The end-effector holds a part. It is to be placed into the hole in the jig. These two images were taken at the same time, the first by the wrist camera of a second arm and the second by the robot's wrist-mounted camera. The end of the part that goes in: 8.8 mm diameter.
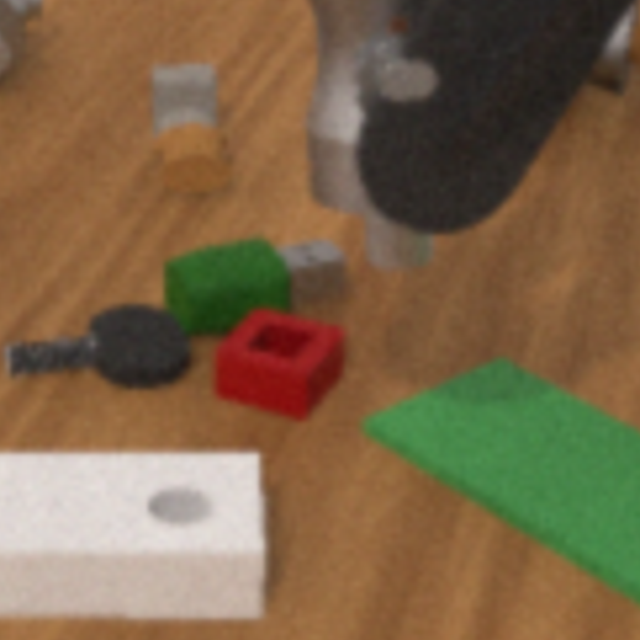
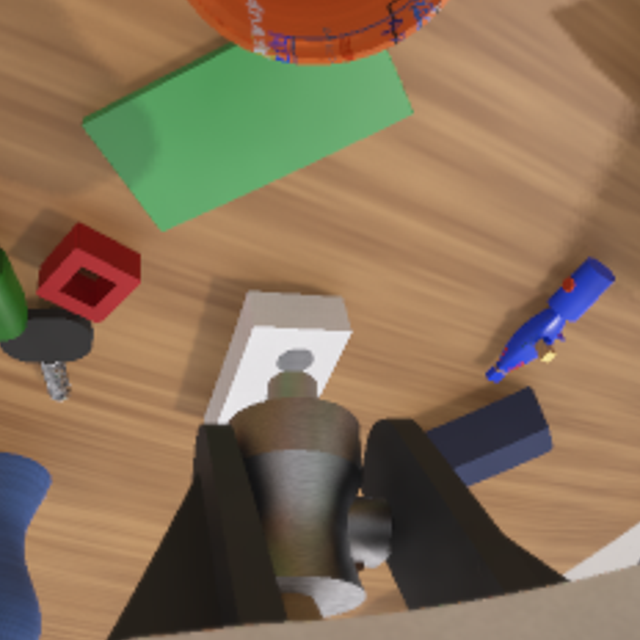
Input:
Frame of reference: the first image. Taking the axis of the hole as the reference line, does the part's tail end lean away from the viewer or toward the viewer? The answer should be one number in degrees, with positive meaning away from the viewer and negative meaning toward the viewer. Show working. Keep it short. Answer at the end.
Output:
If it were straight, the part would be seen about 63° from end-on
It's seen about 69° from end-on
Its tail end leans 69 - 63 = 6° away from the viewer, so its leading end points toward the viewer
Final answer: +6

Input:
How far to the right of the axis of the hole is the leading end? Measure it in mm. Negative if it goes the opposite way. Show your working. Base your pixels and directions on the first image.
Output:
Leading end at [400, 258], hole at [180, 506]
Gap along the axis ≈ 30.4 mm
Pushed straight in, it lands at [385, 450]
Its miss has a component of 202.4 px to the right
Scale that way ≈ 7.16 px/mm
Offset = 202.4 / 7.16 = 28.3 mm
Final answer: +28.3

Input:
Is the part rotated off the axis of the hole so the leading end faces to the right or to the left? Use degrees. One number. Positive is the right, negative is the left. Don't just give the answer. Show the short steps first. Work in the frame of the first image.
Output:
Leading end at [400, 258]
30 mm back along its center line: [390, 32]
If it were straight, that would be at [416, 39]
The difference has a component of 24.9 px to the left
At about 8.1 px/mm, that's 24.9 / 8.1 = 3.1 mm
Its tail end leans asin(3.1 / 30) = 6° that way, so its leading end points to the right
Final answer: +6

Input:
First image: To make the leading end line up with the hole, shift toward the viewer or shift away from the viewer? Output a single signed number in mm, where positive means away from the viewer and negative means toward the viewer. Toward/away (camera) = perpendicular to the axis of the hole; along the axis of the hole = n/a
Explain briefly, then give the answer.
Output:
The first image: leading end at [400, 258], hole at [180, 506]
The second image: leading end at [292, 384], hole at [295, 361]
Let g be the gap along the axis, d the offset away from the first image's camera, and s the offset to the right in the first image
s ≈ 28.3 mm
In the first image it looks 32.9 mm out along the axis: 0.82 g + 0.57 d - 0.04 s = 32.9
In the second image it looks -1.3 mm across the axis (right is positive): -0.89 d + 0.46 s = -1.3
Solving: g = 30.3 mm, d = 16.1 mm
Final answer: -16.1
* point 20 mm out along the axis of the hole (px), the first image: [180, 380]
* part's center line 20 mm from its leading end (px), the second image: [291, 486]
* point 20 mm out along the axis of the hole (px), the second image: [308, 431]
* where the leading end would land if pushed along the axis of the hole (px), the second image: [269, 265]

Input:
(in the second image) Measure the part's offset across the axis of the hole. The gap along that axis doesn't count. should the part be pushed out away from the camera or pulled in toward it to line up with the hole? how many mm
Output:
pushed out away from the camera, 32.4 mm

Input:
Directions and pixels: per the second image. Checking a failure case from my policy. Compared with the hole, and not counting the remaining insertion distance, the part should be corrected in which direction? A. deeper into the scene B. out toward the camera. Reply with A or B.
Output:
A
